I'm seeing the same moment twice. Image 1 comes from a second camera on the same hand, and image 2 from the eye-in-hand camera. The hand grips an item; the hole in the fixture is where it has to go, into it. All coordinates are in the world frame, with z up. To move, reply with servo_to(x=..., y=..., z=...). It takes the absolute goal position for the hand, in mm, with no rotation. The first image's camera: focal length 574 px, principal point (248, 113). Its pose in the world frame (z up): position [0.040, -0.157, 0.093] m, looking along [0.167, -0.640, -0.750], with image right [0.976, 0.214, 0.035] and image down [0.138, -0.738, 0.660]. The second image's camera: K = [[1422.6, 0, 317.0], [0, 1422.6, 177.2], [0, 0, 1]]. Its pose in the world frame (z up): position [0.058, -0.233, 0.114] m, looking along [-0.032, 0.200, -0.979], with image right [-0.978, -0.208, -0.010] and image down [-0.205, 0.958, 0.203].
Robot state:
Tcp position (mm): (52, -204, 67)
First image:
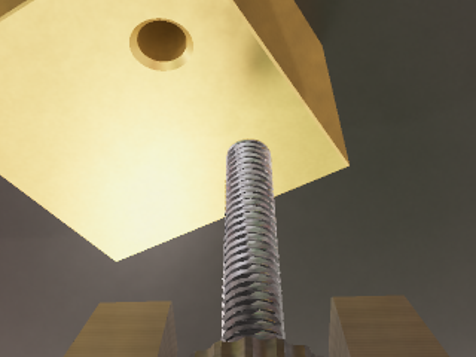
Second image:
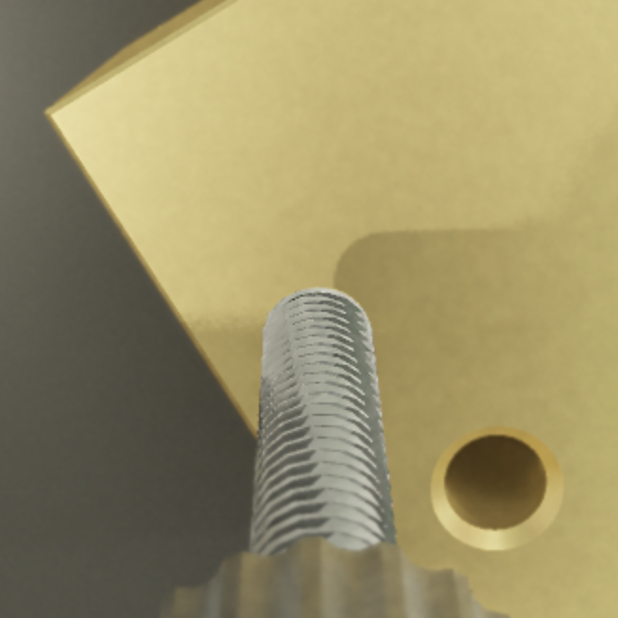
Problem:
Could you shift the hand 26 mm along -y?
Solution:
servo_to(x=52, y=-230, z=67)
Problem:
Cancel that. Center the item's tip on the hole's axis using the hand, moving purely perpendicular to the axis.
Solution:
servo_to(x=39, y=-194, z=67)
